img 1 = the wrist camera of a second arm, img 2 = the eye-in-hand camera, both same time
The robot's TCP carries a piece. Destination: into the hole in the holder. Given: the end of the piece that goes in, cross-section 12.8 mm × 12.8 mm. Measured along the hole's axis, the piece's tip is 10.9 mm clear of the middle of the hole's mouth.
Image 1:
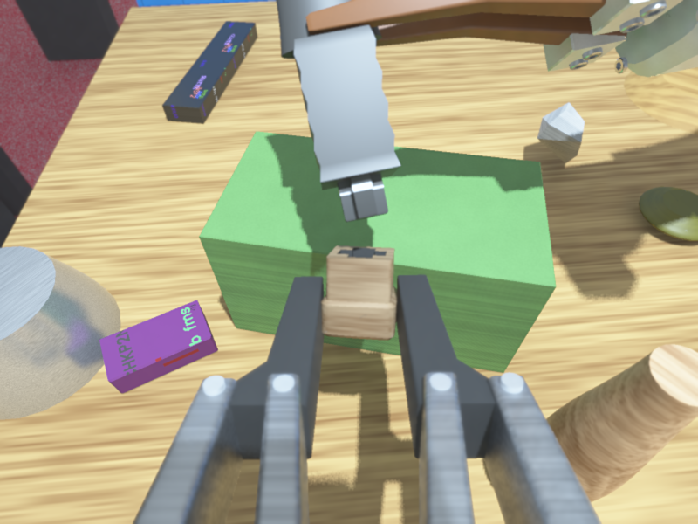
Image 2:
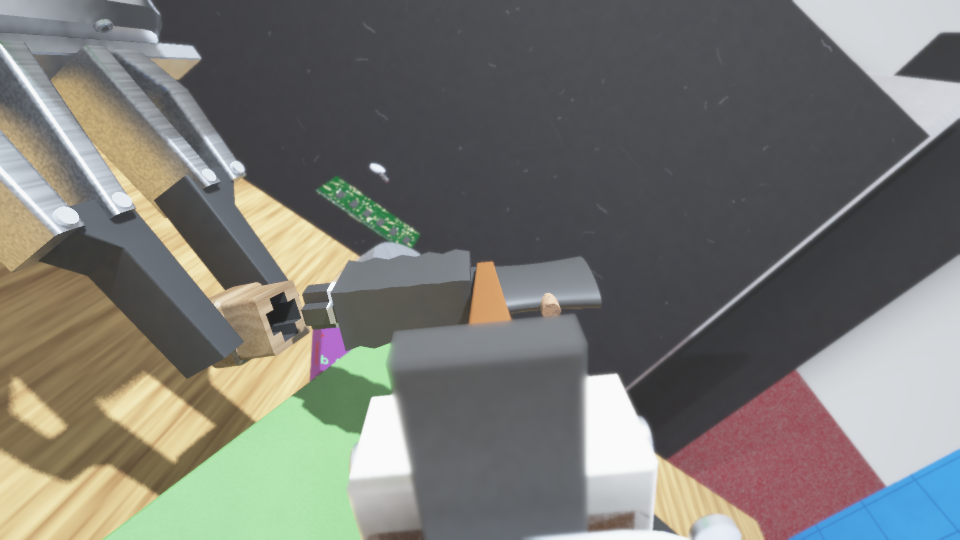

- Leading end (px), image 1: [366, 217]
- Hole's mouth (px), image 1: [362, 252]
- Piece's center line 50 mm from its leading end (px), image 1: [332, 48]
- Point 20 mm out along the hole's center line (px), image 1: [363, 186]
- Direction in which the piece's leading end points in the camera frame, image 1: [0.20, 0.98, 0.05]
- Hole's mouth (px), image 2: [284, 316]
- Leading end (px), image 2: [309, 307]
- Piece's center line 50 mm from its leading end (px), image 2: [471, 291]
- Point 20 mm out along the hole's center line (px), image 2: [338, 307]
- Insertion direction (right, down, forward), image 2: [-0.94, 0.17, 0.28]
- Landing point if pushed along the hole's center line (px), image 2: [280, 312]
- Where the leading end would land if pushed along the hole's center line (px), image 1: [365, 253]
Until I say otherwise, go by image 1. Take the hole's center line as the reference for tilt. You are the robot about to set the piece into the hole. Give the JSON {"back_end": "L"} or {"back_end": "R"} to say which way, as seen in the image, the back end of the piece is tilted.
{"back_end": "L"}
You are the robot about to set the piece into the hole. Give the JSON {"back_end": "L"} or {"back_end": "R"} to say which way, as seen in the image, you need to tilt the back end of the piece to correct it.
{"back_end": "R"}
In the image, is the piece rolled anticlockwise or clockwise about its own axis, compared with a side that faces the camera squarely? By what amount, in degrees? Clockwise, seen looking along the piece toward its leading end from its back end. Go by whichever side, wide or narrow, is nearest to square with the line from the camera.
Anticlockwise, 5.1 deg
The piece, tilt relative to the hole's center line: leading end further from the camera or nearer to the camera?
Nearer
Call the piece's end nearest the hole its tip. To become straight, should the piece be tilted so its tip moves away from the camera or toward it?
It should be tilted so its tip moves away from the camera.
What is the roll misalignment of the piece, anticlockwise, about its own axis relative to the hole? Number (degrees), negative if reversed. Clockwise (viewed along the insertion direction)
11.2
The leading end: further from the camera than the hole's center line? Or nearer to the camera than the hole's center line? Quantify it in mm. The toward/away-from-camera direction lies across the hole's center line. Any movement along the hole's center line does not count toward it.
Nearer, 1.9 mm
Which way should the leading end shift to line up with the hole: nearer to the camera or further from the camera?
Further
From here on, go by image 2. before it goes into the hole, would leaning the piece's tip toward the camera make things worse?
yes
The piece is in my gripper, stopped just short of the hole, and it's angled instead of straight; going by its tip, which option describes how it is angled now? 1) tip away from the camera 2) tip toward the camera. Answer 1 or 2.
2
